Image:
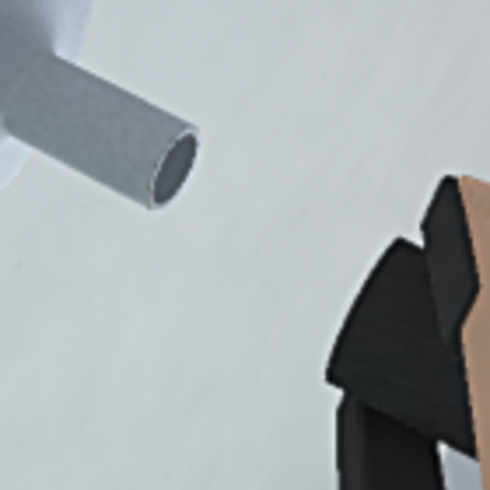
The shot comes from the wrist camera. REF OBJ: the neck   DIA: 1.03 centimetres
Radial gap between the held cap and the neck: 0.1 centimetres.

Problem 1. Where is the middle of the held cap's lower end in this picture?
[363, 309]
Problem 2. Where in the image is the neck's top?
[175, 169]
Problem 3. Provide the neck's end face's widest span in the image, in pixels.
96
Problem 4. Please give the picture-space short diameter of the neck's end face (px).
35
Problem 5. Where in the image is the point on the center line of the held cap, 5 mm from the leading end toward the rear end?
[408, 332]
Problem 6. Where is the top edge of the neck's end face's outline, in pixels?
[197, 126]
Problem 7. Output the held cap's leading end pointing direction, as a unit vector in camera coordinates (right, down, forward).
[-0.86, -0.45, 0.24]
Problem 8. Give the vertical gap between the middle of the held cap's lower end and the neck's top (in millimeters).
26.2
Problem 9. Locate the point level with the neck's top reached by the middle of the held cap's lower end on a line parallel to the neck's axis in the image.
[148, 194]
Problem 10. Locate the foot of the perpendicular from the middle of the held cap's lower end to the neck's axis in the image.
[387, 280]
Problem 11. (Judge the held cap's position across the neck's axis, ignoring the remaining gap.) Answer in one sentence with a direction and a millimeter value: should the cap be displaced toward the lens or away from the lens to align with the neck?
It should be displaced 3.5 mm away from the lens.
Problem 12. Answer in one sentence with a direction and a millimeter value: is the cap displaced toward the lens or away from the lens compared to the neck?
It is displaced 3.5 mm toward the lens.
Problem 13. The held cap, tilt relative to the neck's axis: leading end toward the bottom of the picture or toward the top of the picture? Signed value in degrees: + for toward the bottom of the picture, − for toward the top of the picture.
1
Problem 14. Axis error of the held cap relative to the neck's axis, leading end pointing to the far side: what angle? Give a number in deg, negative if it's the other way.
-4
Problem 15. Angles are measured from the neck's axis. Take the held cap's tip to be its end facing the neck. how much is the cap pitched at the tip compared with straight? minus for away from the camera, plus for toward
+4°
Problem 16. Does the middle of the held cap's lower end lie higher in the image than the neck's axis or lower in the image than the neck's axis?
Lower
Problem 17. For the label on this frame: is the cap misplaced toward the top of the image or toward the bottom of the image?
Bottom
